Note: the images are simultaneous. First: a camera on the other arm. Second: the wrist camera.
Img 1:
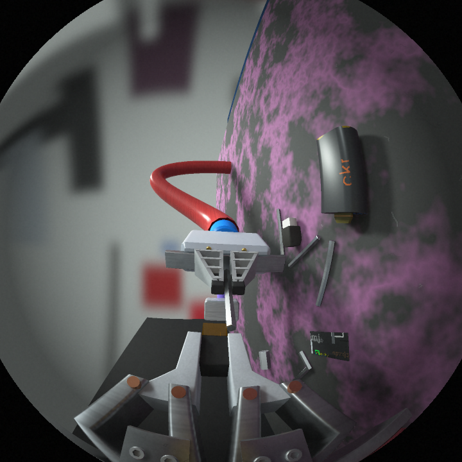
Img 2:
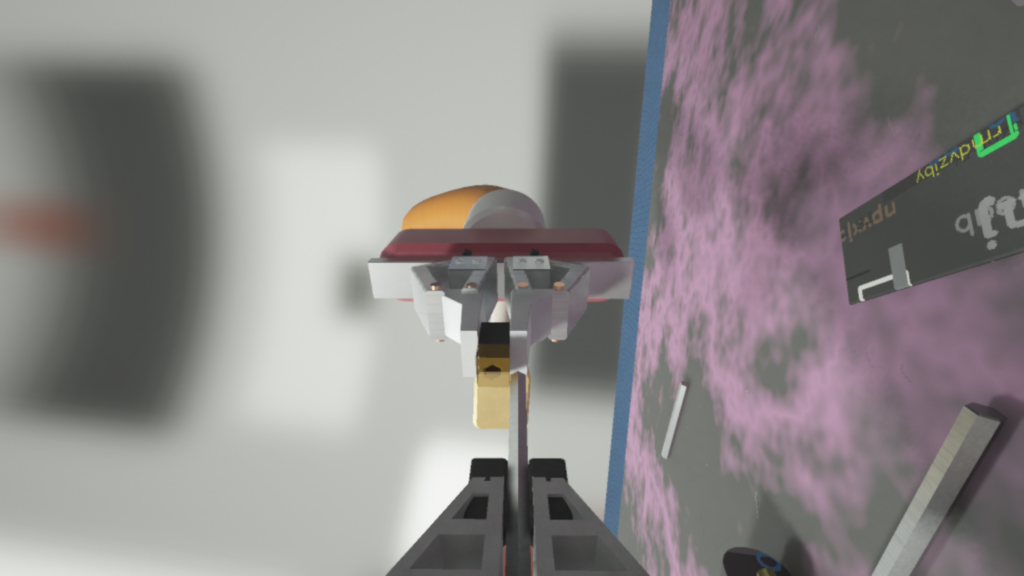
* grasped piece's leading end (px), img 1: (231, 328)
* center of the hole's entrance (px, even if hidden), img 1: (214, 331)
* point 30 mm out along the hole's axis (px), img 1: (215, 297)
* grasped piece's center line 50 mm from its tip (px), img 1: (227, 281)
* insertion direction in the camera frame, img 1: [0.06, 0.24, -0.97]
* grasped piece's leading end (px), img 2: (518, 377)
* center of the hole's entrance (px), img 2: (492, 372)
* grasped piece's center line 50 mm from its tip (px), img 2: (518, 518)
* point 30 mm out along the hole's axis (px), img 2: (486, 440)
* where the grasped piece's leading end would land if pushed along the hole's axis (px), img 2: (518, 372)
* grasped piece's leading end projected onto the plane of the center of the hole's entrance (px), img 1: (231, 331)
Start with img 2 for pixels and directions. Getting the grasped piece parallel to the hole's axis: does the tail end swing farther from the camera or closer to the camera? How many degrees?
0°
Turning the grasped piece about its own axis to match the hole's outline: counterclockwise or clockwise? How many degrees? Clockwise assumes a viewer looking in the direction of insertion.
0°
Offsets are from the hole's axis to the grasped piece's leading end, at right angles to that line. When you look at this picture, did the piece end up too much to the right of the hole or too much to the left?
right
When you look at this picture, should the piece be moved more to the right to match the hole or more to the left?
left
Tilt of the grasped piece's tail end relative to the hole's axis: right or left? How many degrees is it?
0°
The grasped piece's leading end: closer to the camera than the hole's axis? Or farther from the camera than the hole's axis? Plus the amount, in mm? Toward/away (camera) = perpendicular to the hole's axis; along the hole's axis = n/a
closer, 0.5 mm
